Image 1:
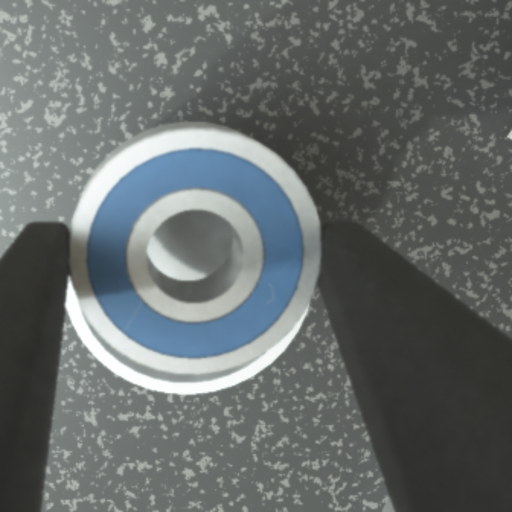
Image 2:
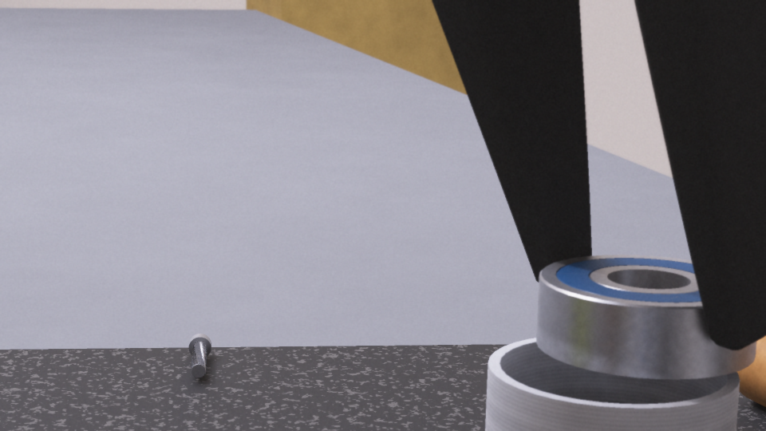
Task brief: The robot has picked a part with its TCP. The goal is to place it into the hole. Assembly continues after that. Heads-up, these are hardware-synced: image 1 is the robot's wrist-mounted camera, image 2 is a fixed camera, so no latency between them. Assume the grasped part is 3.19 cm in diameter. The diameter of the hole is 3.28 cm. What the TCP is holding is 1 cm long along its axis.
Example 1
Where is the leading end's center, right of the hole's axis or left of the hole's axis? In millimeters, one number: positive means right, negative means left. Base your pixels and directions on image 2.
4.4
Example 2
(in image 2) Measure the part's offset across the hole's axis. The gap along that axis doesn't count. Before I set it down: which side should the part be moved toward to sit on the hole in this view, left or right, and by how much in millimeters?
Left, 4.4 millimeters
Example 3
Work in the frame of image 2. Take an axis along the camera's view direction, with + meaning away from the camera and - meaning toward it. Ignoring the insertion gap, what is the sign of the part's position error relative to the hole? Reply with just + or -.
+
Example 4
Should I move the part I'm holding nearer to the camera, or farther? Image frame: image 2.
I should move it nearer.
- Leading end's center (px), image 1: [188, 238]
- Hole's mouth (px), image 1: [188, 277]
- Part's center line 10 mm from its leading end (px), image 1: [195, 256]
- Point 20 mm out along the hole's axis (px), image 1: [200, 325]
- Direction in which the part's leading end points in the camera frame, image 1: [0.00, -0.25, 0.97]
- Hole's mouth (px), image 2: [612, 368]
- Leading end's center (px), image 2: [644, 346]
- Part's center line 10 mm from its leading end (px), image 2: [648, 280]
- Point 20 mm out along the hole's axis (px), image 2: [620, 233]
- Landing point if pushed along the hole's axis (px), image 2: [643, 361]
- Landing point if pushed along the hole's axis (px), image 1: [187, 234]
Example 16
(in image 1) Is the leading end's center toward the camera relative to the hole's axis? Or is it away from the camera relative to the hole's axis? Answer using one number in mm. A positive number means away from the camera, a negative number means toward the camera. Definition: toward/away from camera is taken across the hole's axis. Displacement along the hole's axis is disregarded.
-6.1
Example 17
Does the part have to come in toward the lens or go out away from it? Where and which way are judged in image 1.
out
